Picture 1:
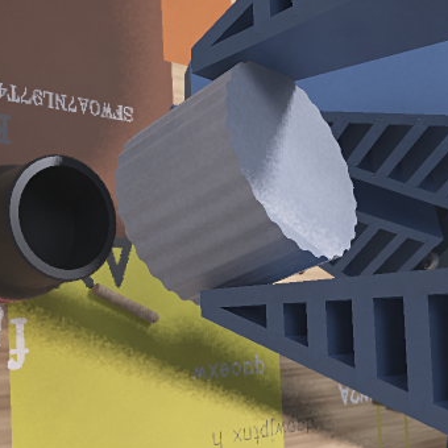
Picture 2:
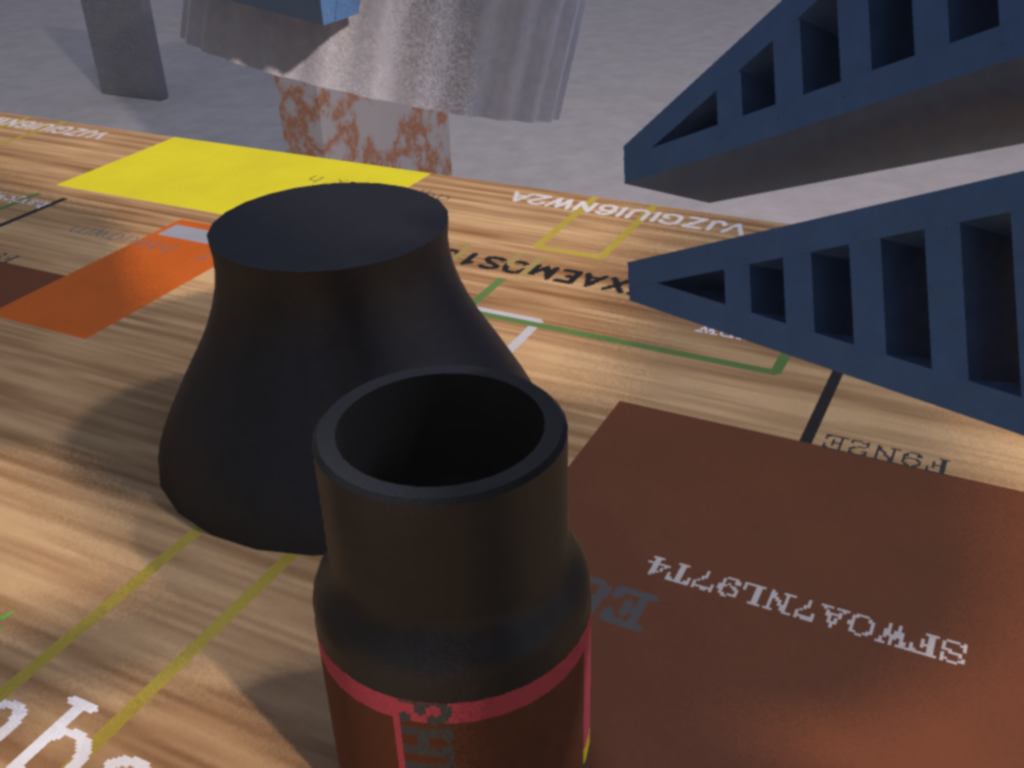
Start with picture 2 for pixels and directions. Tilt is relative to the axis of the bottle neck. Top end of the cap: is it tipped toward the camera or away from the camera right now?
away
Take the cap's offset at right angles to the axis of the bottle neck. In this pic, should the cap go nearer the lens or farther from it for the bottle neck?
Farther
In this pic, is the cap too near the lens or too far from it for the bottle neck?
Too near
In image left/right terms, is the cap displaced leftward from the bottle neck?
Yes
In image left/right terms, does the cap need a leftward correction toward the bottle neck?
No
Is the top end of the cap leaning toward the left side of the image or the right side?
Right side
